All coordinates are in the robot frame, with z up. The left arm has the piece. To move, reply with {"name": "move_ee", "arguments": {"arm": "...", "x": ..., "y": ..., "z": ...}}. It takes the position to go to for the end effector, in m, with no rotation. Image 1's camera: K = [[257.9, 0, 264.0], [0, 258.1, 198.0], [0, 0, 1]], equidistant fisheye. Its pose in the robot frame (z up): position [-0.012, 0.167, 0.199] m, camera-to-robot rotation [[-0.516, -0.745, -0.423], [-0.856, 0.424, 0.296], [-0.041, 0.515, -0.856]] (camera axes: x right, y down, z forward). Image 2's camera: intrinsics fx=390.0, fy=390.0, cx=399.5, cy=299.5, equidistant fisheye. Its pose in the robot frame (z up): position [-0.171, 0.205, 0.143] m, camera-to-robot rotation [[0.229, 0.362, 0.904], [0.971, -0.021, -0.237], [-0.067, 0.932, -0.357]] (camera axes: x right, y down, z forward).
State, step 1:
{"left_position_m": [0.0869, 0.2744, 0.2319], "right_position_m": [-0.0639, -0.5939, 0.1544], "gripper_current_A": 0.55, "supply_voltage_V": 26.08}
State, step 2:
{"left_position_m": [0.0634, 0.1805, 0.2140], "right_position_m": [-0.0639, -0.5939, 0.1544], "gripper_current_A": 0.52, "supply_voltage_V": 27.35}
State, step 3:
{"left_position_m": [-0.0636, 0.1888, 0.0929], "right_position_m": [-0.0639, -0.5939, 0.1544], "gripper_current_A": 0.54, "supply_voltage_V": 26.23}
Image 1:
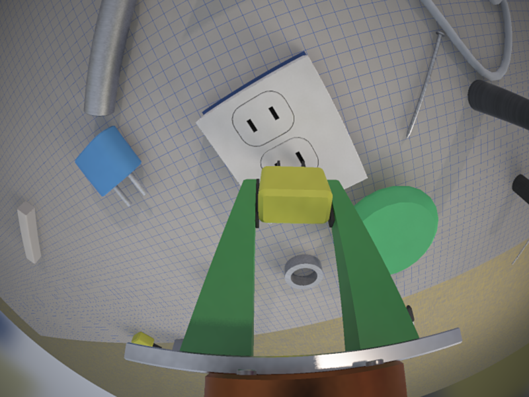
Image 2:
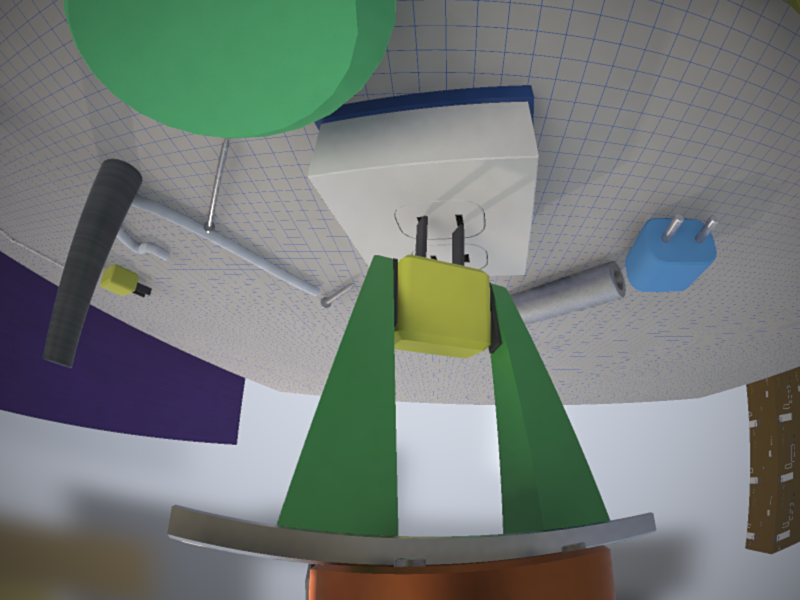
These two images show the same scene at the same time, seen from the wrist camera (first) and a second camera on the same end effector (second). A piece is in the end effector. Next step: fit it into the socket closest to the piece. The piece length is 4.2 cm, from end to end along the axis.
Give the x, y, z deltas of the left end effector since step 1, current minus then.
[-0.1505, -0.0856, -0.1390]
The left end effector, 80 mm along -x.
{"name": "move_ee", "arguments": {"arm": "left", "x": -0.1436, "y": 0.1888, "z": 0.0929}}
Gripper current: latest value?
0.54 A
